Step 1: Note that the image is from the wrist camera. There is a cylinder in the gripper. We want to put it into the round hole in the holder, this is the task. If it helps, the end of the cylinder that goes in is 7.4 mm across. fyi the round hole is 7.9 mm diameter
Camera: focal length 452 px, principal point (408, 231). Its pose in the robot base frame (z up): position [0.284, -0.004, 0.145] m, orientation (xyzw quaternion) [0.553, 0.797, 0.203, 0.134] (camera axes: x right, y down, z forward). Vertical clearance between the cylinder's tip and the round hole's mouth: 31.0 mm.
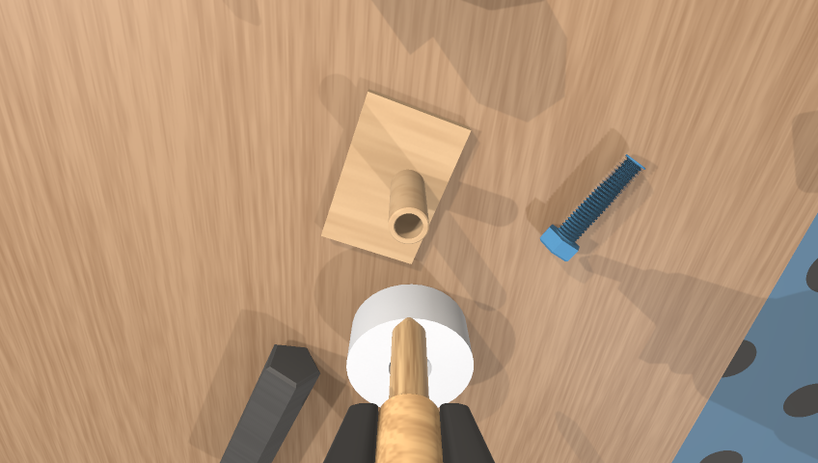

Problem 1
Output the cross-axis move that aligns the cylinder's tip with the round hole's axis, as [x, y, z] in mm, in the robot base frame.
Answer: [-7.5, -2.5, 0.0]

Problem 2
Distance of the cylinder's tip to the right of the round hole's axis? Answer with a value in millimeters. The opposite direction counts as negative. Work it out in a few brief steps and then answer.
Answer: Tip at (408, 321), round hole at (408, 226)
Gap along the axis ≈ 31.0 mm
Pushed straight in, it lands at (407, 251)
Its miss has a component of 1.6 px to the left
Scale that way ≈ 3.55 px/mm
Offset = 1.6 / 3.55 = 0.5 mm
So: -0.5

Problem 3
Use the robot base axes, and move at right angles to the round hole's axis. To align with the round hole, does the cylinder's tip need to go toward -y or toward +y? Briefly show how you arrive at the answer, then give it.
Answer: Move to the right ≈ 0.5 mm, along [-0.37, 0.93, 0.00]
Move further from the camera ≈ -7.9 mm, along [0.93, 0.37, 0.00]
y: 0.5 × 0.93 + -7.9 × 0.37 = -2.5 mm
So: -y

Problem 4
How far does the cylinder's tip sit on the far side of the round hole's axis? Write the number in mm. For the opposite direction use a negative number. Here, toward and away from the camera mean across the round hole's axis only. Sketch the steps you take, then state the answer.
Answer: Tip at (408, 321), round hole at (408, 226)
Gap along the axis ≈ 31.0 mm
Pushed straight in, it lands at (407, 251)
Its miss has a component of 24.3 px further from the camera
Scale that way ≈ 3.1 px/mm
Offset = 24.3 / 3.1 = 7.8 mm
So: 7.8
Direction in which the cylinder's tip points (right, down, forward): [0.00, -0.47, 0.88]
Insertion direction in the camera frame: [-0.01, -0.47, 0.88]
